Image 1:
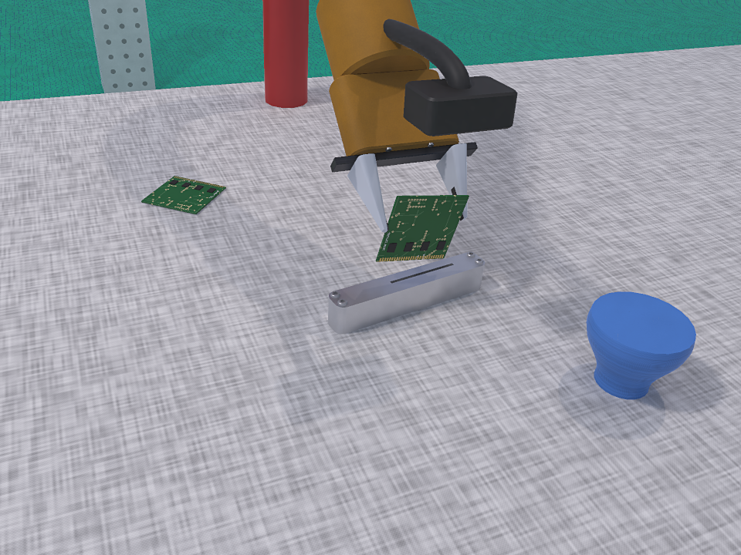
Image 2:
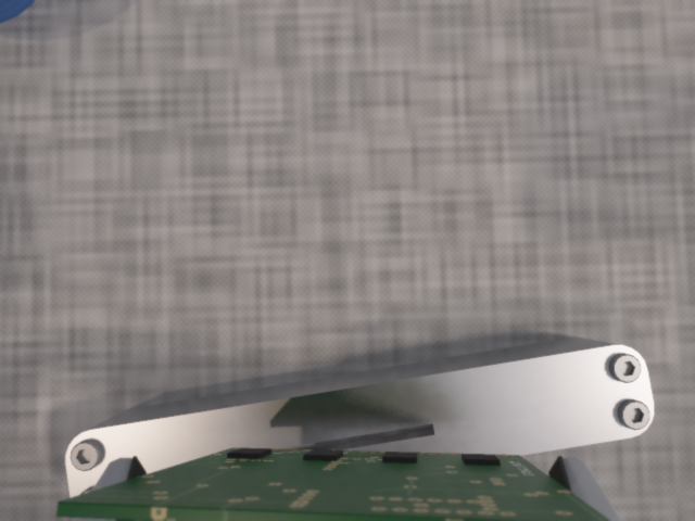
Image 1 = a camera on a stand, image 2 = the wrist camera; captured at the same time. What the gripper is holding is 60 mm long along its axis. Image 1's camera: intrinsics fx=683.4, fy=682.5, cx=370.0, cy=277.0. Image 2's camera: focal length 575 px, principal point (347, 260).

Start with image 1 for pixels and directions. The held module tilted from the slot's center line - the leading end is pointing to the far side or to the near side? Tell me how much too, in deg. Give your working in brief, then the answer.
Leading end at (410, 259)
50 mm back along its center line: (429, 207)
If it were straight, that would be at (417, 201)
The difference has a component of 2.5 px to the near side
At about 0.65 px/mm, that's 2.5 / 0.65 = 3.8 mm
Its tail end leans asin(3.8 / 50) = 4° that way, so its leading end points to the far side
So: 4° to the far side

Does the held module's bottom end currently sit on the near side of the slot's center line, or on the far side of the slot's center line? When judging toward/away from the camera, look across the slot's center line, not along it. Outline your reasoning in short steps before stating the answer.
Image 1: leading end at (410, 259), slot at (422, 273)
Image 2: leading end at (371, 455), slot at (308, 449)
Let g be the gap along the axis, d the offset away from image 1's camera, and s the offset to the right in image 1
s ≈ -10.7 mm
In image 1 it looks 9.0 mm out along the axis: 0.83 g + 0.55 d + 0.01 s = 9.0
In image 2 it looks -2.0 mm out along the axis: 0.26 g + 0.93 d - 0.24 s = -2.0
Solving: g = 17.5 mm, d = -9.8 mm
So: near side

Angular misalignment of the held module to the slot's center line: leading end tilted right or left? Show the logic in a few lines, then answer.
Leading end at (410, 259)
50 mm back along its center line: (429, 207)
If it were straight, that would be at (417, 201)
The difference has a component of 13.3 px right
At about 1.39 px/mm, that's 13.3 / 1.39 = 9.6 mm
Its tail end leans asin(9.6 / 50) = 11° that way, so its leading end points left
So: left

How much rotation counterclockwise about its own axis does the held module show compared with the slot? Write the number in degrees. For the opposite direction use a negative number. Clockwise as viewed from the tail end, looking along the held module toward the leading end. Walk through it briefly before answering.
Across its leading end, its midline runs from (376, 261) to (442, 257)
Matched to the slot, that would run from (379, 265) to (439, 254)
So it's rolled about 9° clockwise
So: -9
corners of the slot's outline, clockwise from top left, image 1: (389, 281), (452, 263), (454, 264), (391, 283)
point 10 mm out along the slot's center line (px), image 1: (424, 262)
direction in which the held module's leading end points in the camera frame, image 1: [-0.24, 0.74, 0.63]
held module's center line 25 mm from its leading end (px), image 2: (357, 472)
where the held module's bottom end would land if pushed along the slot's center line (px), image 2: (368, 434)
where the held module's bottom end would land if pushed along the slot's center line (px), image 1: (408, 278)

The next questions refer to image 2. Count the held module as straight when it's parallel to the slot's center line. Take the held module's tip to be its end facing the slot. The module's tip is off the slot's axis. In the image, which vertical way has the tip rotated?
Down

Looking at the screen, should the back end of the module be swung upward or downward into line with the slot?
downward
